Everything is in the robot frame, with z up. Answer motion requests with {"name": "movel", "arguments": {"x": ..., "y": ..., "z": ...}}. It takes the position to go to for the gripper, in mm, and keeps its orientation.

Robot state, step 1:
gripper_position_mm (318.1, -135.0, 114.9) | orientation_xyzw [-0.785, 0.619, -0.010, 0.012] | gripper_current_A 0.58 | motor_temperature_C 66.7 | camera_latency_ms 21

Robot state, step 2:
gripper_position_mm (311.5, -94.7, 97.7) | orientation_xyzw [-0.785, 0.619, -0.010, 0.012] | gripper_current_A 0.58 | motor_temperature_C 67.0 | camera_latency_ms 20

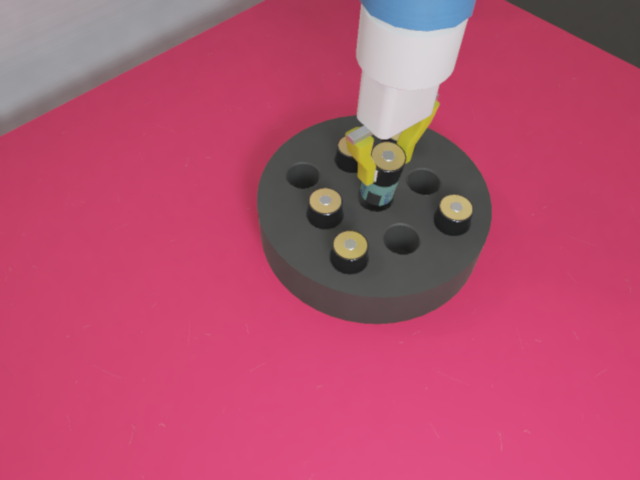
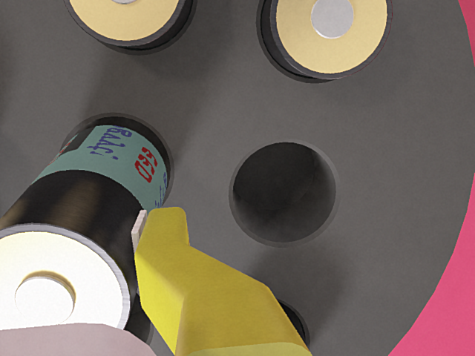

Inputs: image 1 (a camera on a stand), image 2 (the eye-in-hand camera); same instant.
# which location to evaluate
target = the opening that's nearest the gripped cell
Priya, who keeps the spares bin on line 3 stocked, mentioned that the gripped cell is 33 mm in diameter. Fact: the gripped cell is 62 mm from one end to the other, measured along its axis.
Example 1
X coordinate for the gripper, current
311.5 mm
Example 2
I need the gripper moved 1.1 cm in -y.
{"name": "movel", "arguments": {"x": 311.5, "y": -105.7, "z": 97.7}}
